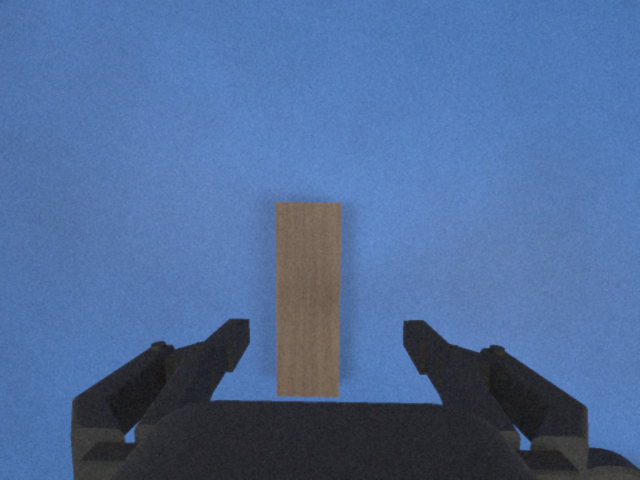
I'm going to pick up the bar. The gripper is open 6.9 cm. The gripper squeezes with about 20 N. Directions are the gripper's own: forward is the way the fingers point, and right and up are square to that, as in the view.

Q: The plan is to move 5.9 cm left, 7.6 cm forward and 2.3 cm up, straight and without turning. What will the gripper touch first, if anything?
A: The bar

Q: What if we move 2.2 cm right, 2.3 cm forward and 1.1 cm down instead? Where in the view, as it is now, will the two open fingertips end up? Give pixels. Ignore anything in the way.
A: [302, 333] and [433, 335]

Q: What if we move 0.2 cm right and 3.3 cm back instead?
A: [231, 367] and [431, 369]

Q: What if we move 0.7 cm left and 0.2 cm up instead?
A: [234, 326] and [387, 327]

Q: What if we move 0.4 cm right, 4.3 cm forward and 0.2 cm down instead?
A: [274, 305] and [391, 306]
